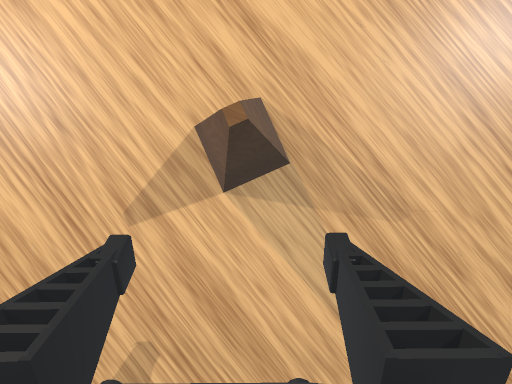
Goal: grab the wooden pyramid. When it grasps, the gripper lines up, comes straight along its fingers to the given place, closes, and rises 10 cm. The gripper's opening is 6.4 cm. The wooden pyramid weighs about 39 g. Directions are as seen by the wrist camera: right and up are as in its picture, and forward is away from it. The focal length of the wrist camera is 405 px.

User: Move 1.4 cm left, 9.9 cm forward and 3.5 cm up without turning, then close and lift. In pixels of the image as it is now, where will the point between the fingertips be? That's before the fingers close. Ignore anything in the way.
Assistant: (216, 165)

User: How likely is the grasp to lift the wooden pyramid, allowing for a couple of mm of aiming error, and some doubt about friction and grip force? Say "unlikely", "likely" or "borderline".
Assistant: unlikely

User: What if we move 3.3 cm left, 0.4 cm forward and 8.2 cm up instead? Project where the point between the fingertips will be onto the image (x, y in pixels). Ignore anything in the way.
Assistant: (133, 11)

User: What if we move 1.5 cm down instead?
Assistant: (228, 295)

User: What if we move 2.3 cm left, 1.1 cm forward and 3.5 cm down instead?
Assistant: (168, 340)

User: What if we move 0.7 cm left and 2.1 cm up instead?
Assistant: (208, 187)
